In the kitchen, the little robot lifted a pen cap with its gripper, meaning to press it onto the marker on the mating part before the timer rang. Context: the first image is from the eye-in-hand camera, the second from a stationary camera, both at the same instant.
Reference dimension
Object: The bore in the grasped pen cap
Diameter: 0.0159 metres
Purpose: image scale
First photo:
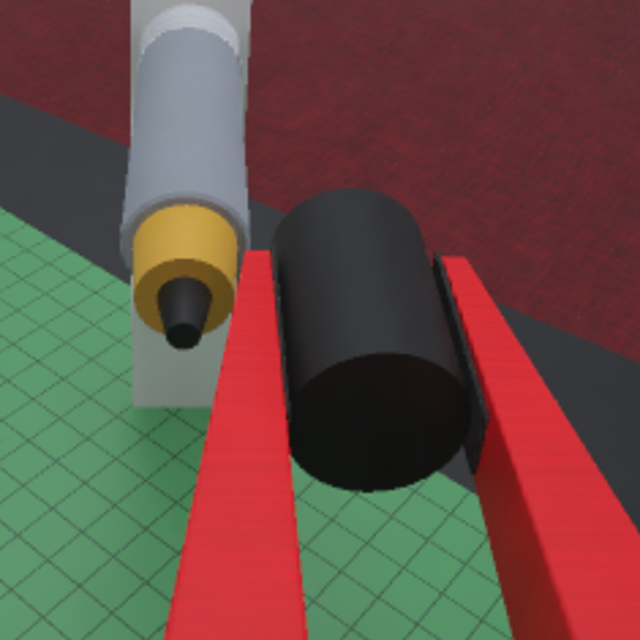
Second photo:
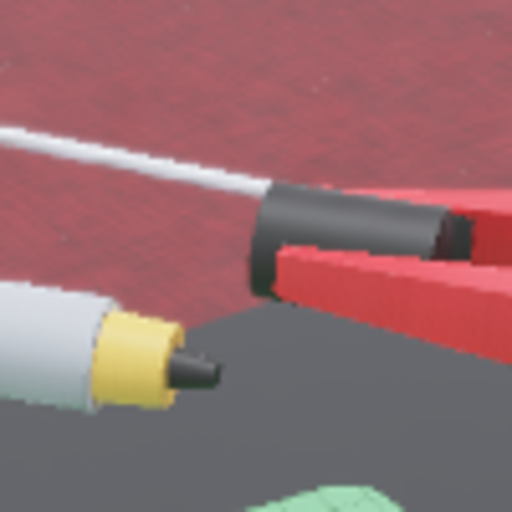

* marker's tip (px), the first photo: (183, 336)
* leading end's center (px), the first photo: (346, 251)
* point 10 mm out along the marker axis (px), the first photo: (182, 390)
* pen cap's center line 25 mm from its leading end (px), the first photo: (371, 391)
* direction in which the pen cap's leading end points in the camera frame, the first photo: [-0.07, -0.48, 0.88]
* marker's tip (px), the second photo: (217, 374)
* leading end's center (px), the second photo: (264, 239)
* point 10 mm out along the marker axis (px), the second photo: (275, 384)
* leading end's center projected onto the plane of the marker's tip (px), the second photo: (255, 238)
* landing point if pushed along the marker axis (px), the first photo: (344, 244)

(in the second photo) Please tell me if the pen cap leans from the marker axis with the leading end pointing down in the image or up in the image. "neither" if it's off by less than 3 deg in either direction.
neither

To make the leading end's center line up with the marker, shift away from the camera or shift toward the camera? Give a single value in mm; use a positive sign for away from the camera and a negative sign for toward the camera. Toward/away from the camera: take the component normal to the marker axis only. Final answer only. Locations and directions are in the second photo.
-10.1
